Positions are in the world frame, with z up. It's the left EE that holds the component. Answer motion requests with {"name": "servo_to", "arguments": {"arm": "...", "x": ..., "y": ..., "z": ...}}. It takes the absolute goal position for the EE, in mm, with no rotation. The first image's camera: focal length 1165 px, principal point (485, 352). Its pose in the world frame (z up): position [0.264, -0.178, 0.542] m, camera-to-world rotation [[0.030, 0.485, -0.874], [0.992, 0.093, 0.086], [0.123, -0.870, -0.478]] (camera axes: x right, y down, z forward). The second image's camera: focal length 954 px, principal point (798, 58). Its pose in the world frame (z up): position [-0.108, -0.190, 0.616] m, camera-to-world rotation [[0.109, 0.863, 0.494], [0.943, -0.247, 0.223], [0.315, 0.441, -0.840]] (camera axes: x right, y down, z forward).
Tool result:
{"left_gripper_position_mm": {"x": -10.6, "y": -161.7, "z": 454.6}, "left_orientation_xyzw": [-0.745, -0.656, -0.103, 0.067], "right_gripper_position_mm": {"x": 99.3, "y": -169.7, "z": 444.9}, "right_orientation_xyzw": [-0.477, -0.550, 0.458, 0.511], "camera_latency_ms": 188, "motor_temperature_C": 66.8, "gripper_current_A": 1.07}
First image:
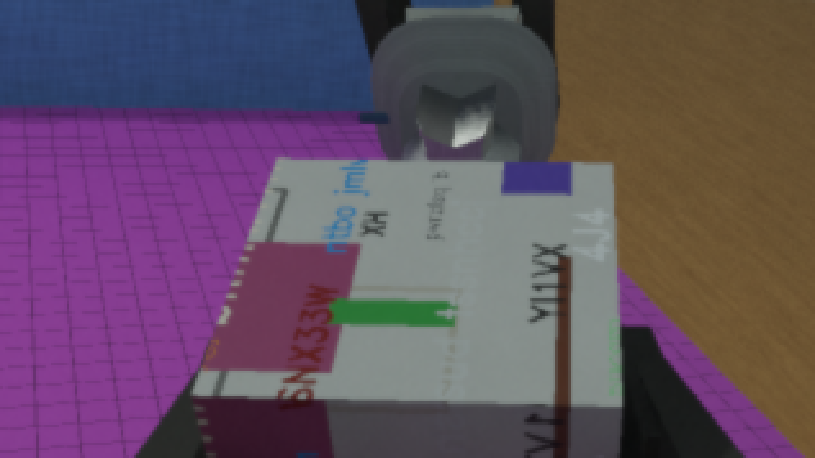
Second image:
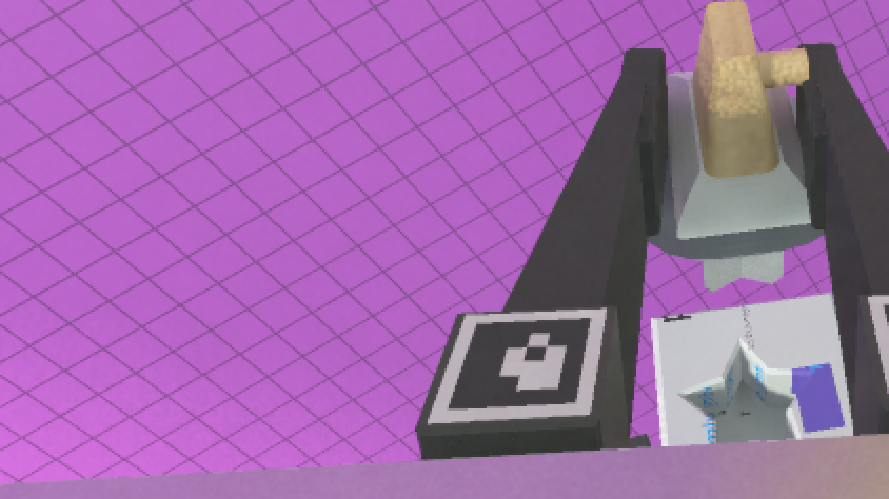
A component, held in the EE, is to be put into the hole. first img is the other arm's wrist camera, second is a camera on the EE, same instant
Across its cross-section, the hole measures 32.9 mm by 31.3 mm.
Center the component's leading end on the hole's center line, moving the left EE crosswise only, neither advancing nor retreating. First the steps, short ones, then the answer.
Now at {"x": -10.6, "y": -161.7, "z": 454.6}
Move by {"x": 0.9, "y": 1.1, "z": 3.8}
x: -10.6 + 0.9 = -9.7
y: -161.7 + 1.1 = -160.6
z: 454.6 + 3.8 = 458.4
=> {"name": "servo_to", "arguments": {"arm": "left", "x": -9.7, "y": -160.6, "z": 458.4}}
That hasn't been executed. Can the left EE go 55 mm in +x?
{"name": "servo_to", "arguments": {"arm": "left", "x": 44.4, "y": -161.7, "z": 454.6}}
